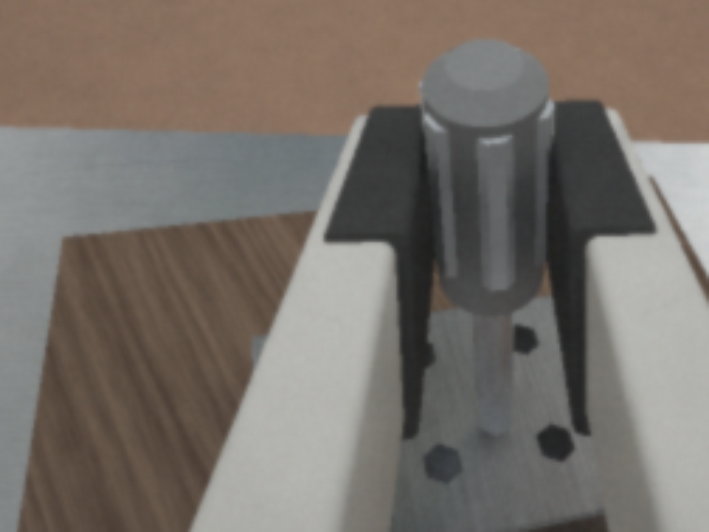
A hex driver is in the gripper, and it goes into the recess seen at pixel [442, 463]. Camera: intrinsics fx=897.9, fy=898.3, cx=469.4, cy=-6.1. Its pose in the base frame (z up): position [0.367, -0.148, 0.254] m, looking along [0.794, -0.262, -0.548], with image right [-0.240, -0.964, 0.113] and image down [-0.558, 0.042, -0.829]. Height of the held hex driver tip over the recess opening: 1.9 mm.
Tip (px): (495, 419)
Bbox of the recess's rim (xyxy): [423, 444, 462, 483]
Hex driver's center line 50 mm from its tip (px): (489, 232)
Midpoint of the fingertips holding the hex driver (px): (488, 181)
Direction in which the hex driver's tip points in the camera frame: [0.03, 0.81, 0.58]
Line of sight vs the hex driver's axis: 29 degrees
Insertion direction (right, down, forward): [-0.11, 0.83, 0.55]
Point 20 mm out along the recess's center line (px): (454, 394)
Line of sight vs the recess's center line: 29 degrees
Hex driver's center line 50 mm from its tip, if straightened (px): (539, 223)
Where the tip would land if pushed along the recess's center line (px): (494, 425)

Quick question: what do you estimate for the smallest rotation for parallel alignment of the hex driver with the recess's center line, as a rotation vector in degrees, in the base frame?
[9, 0, 0]

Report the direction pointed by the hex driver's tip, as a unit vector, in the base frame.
[0.00, -0.15, -0.99]

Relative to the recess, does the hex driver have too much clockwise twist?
Yes.

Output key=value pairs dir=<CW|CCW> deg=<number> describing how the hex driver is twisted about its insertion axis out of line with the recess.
dir=CW deg=14

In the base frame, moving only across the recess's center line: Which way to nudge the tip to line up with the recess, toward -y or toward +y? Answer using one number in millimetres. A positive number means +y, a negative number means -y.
10.4

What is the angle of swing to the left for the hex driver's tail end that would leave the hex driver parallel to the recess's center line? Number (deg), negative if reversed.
-8

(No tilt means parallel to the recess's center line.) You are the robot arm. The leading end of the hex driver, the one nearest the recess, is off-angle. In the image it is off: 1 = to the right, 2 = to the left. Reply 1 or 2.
1

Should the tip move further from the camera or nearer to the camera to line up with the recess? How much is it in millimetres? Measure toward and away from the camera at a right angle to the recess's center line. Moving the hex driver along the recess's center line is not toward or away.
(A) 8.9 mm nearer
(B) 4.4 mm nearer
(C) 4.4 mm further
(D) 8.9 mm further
A

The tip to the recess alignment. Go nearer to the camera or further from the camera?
Nearer

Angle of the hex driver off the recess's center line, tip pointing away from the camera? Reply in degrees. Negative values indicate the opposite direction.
4
